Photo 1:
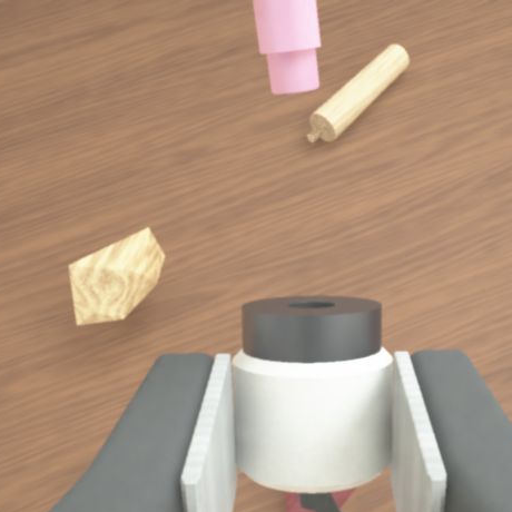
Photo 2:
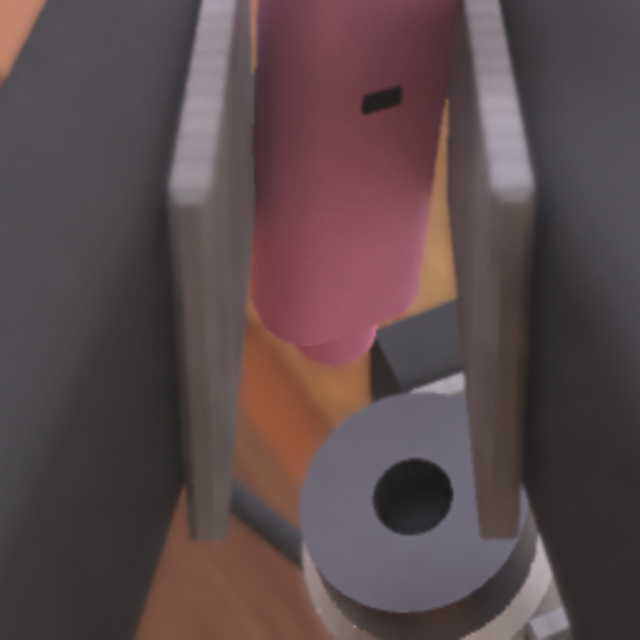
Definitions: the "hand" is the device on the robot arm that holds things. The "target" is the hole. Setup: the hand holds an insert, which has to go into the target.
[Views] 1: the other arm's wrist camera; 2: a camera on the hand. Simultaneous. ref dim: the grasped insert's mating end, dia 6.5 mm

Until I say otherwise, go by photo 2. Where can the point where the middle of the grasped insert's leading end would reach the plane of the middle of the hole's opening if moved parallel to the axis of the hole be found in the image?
(404, 522)

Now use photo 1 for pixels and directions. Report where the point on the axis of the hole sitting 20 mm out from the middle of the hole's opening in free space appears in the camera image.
(309, 159)

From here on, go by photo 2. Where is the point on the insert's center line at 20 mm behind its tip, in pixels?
(346, 153)

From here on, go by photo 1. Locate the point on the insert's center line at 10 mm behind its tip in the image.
(285, 10)

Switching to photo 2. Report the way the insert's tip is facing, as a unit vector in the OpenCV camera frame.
[-0.05, 0.74, 0.67]

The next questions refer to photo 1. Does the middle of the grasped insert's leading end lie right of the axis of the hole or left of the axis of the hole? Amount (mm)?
2 mm left

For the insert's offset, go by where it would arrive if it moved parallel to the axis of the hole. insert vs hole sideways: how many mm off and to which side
2 mm, left

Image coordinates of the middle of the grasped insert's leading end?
(295, 90)

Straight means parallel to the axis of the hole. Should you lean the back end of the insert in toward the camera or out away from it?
away

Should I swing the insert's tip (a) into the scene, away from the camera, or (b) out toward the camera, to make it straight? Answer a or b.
b

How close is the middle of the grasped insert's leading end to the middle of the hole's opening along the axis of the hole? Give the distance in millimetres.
29 mm

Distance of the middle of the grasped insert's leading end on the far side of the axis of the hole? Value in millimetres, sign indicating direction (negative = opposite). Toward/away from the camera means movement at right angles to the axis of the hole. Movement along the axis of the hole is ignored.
2

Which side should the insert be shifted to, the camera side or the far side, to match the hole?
The camera side, 2 mm.

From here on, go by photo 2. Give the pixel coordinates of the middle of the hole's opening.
(412, 496)

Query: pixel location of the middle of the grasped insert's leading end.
(331, 328)

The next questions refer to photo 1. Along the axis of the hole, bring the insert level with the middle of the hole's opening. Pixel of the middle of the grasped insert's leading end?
(299, 303)

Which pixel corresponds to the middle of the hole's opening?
(311, 304)

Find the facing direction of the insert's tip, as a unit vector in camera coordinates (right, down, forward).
[0.11, 0.91, 0.41]

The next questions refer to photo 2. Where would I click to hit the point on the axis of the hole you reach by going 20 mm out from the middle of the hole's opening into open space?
(366, 368)

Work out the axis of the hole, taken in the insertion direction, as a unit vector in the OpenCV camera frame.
[0.20, 0.73, 0.65]
